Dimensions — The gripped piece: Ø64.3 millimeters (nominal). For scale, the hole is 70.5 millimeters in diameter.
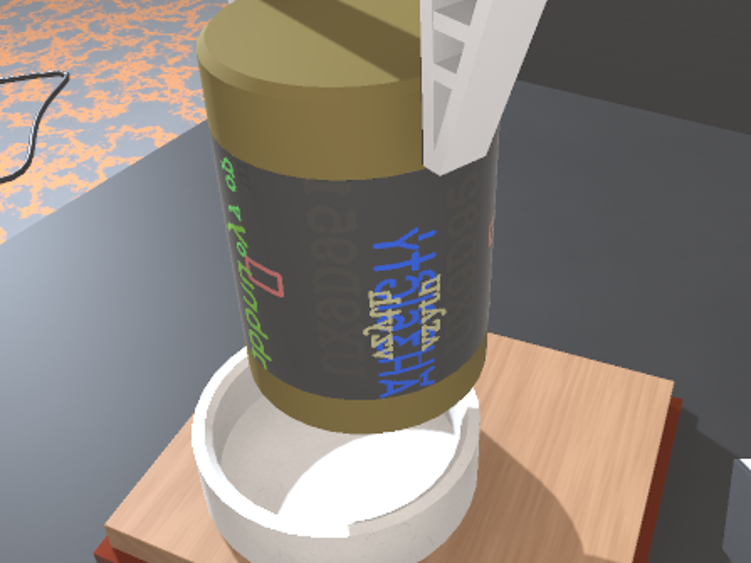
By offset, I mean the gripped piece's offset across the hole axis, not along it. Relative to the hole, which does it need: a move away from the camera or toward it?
toward

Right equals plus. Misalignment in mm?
10.0 mm
